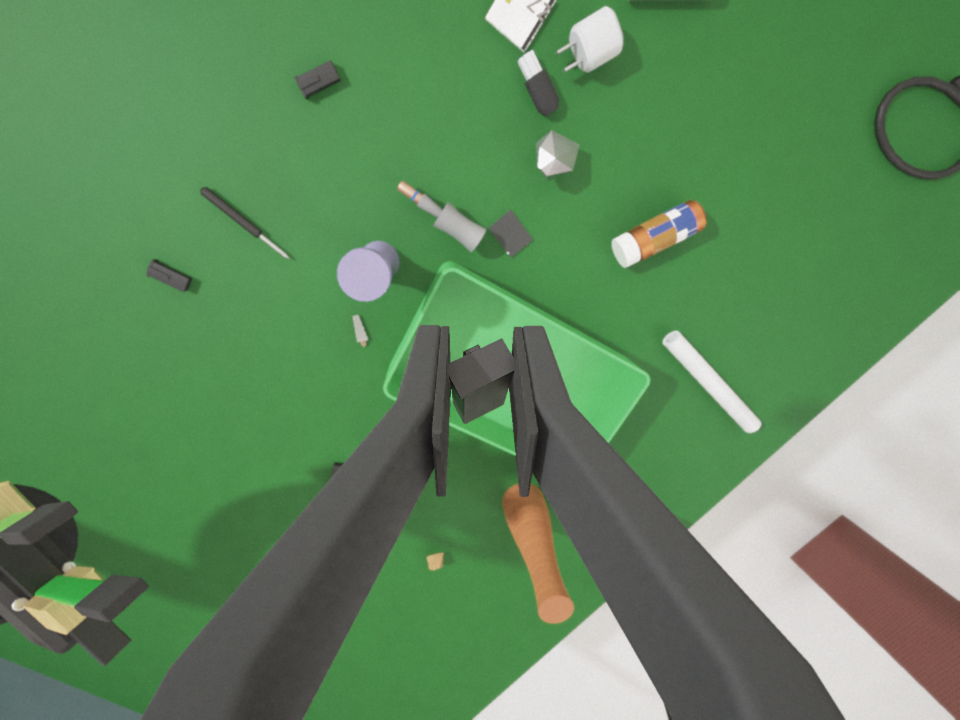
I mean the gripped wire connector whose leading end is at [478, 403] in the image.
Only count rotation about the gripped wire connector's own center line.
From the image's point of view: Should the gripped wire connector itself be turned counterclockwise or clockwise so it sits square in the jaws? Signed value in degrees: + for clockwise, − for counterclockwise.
28
